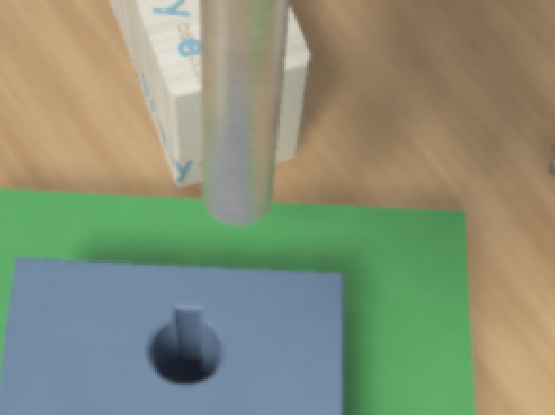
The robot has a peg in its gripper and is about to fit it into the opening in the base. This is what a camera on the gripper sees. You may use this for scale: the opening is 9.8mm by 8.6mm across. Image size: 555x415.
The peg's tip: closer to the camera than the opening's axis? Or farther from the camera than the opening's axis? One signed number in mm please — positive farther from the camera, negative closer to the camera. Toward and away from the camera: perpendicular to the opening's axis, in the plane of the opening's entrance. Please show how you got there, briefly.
Tip at (237, 198), opening at (186, 349)
Gap along the axis ≈ 11.9 mm
Pushed straight in, it lands at (235, 258)
Its miss has a component of 90.6 px farther from the camera
Scale that way ≈ 7.41 px/mm
Offset = 90.6 / 7.41 = 12.2 mm
Final answer: +12.2
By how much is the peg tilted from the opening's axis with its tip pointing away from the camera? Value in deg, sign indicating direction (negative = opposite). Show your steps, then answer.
Tip at (237, 198)
20 mm back along its center line: (244, 22)
If it were straight, that would be at (243, 48)
The difference has a component of 27.9 px farther from the camera
At about 9.62 px/mm, that's 27.9 / 9.62 = 2.9 mm
Its upper end leans asin(2.9 / 20) = 8° that way, so its tip points closer to the camera
Final answer: -8
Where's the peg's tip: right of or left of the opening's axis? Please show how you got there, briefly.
Tip at (237, 198), opening at (186, 349)
Gap along the axis ≈ 11.9 mm
Pushed straight in, it lands at (235, 258)
Its miss has a component of 51.4 px right
Scale that way ≈ 8.21 px/mm
Offset = 51.4 / 8.21 = 6.3 mm
Final answer: right
